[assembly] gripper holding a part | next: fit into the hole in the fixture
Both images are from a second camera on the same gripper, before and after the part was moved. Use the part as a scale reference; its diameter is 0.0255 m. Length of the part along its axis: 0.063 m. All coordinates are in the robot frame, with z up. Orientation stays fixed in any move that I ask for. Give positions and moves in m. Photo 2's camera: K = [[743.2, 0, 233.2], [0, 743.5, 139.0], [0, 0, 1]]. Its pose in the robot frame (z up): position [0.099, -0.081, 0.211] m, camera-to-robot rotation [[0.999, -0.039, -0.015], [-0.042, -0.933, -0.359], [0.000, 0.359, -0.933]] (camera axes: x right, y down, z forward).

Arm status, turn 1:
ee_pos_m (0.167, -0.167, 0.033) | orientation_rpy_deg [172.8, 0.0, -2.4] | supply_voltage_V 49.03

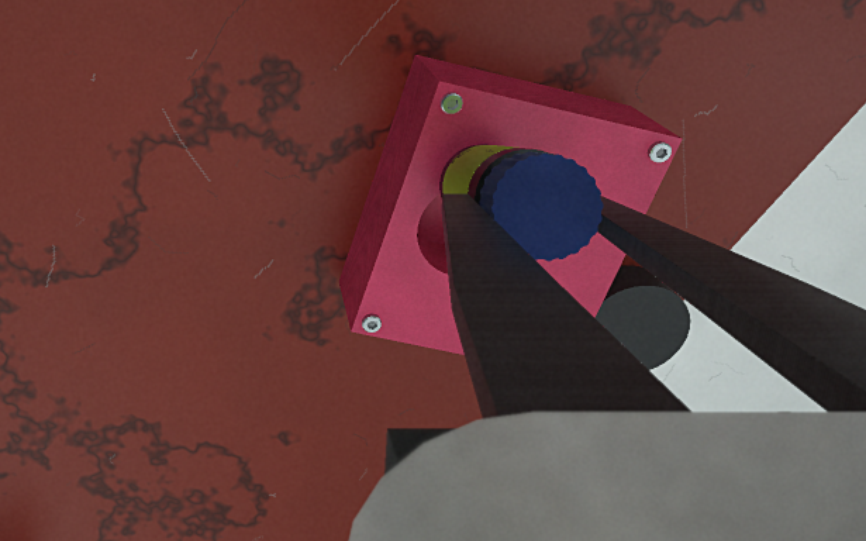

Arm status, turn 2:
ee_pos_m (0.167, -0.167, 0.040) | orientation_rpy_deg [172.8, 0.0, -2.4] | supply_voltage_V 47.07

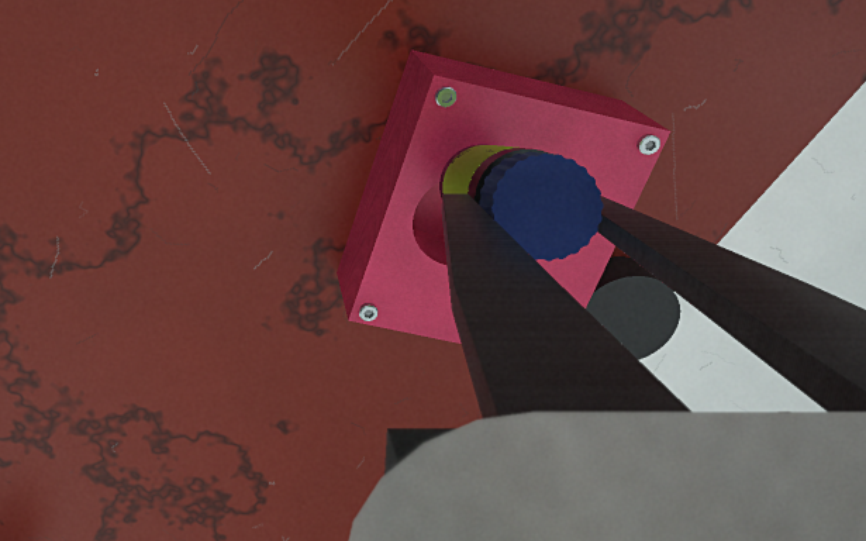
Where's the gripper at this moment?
(0.167, -0.167, 0.040)

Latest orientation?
[172.8, 0.0, -2.4]

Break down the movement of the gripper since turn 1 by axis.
(0.000, 0.000, 0.007)

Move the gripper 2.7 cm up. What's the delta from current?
(0.000, 0.000, 0.027)

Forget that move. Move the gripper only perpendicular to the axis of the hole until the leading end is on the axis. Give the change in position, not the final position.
(0.000, -0.018, 0.000)
